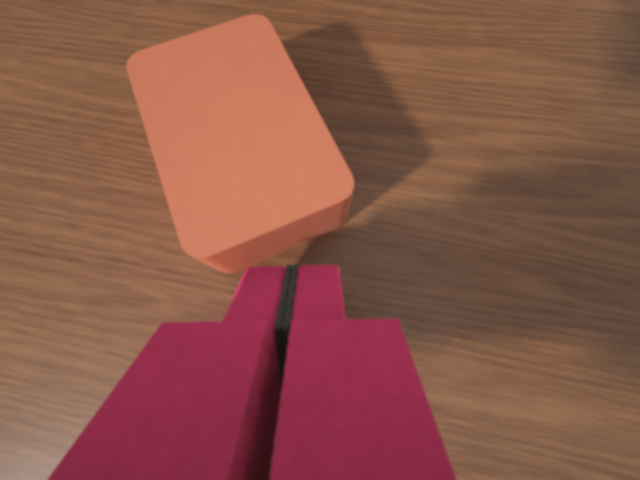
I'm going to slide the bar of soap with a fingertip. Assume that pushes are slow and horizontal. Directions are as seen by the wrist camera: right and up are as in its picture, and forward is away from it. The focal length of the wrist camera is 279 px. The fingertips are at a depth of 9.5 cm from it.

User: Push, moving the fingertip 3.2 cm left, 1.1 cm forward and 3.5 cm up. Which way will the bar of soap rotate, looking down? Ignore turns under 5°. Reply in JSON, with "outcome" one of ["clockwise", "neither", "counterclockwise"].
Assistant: {"outcome": "clockwise"}
